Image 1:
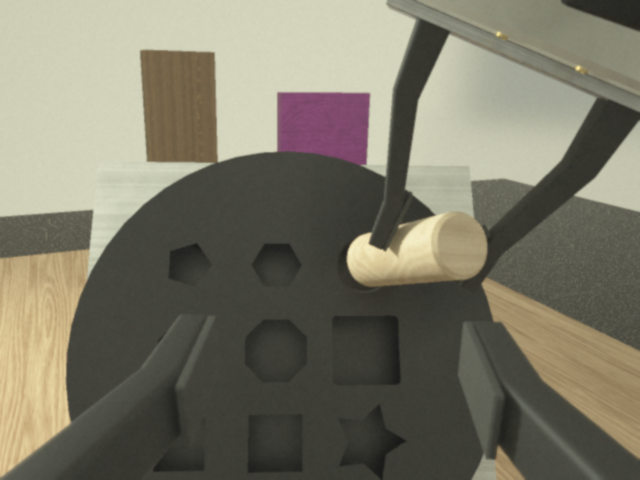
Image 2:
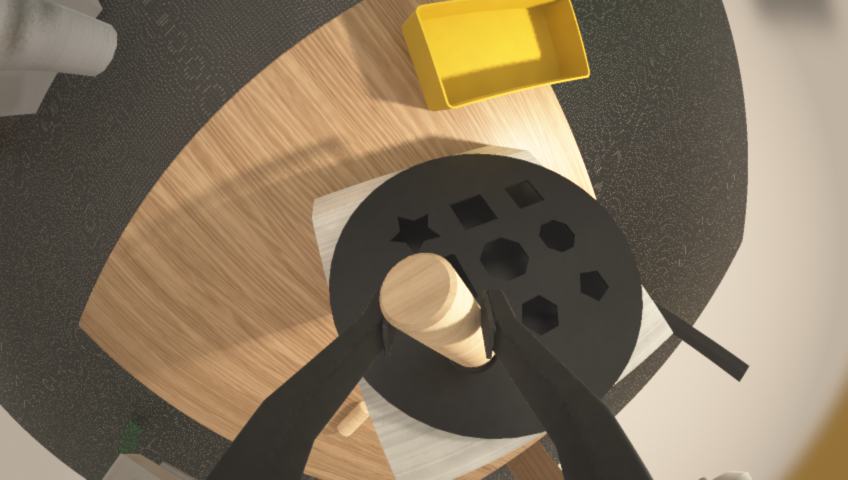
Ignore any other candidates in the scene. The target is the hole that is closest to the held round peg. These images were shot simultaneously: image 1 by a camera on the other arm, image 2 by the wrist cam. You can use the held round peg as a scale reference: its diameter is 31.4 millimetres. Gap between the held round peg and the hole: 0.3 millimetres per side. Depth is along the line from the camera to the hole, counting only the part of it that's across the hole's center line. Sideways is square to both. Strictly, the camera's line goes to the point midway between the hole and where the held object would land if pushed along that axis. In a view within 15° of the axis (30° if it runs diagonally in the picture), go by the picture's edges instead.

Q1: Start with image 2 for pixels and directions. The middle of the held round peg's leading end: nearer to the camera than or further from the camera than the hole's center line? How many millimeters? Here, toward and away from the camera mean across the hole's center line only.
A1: nearer, 1.0 mm
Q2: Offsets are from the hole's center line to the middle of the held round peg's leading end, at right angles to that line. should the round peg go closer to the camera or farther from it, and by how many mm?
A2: farther from the camera, 1.0 mm
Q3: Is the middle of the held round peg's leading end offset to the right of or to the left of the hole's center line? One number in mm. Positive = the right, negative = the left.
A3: -1.0
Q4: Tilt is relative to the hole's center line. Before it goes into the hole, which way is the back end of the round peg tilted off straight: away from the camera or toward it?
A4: The back end is tilted 11° toward the camera.
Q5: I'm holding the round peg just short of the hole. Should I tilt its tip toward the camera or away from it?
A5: Toward the camera.
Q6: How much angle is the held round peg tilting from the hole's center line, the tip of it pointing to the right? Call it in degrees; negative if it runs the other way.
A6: 18
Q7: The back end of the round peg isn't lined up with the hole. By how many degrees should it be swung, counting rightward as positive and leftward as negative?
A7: +18°
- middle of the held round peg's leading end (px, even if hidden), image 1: (369, 260)
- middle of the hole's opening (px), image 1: (363, 265)
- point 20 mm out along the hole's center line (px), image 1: (368, 258)
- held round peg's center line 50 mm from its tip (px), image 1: (416, 252)
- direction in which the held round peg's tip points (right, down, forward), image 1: [-0.39, 0.13, 0.91]
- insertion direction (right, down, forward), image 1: [-0.05, 0.25, 0.97]
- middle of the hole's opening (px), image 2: (473, 348)
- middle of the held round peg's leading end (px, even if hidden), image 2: (473, 342)
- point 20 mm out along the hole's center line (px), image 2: (476, 339)
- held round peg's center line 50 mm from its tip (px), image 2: (447, 318)
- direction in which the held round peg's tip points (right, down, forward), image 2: [0.38, 0.51, 0.77]
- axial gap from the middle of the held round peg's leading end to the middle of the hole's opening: 14.8 mm
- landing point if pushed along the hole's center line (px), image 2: (471, 348)
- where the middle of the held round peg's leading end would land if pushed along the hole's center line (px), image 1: (365, 265)
